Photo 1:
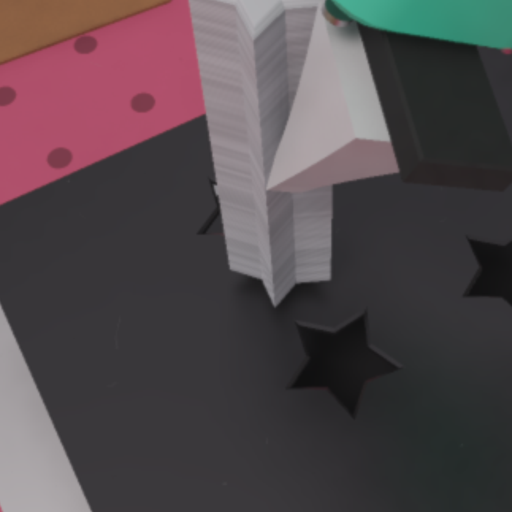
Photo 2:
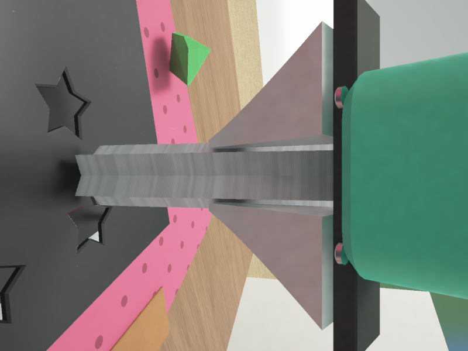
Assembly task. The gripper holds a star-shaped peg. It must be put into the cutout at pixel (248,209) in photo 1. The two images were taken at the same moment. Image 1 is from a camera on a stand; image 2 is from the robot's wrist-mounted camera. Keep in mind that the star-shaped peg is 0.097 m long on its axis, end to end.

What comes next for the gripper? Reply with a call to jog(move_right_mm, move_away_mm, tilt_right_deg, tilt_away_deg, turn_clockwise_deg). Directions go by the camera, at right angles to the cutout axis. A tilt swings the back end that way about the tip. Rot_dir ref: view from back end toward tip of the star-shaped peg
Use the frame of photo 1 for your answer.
jog(-7.1, 17.9, 0, 0, -18)
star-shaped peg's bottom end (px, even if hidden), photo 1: (282, 262)
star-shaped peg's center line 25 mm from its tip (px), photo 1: (279, 208)
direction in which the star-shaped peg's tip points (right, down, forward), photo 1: [0.03, 0.52, 0.85]
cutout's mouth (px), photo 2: (92, 220)
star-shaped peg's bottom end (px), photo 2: (91, 175)
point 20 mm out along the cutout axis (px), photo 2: (135, 222)
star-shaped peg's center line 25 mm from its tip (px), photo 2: (148, 175)
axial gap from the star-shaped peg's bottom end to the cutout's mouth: 4 mm
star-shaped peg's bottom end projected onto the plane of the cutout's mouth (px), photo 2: (83, 175)
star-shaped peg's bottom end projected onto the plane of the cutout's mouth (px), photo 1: (282, 269)
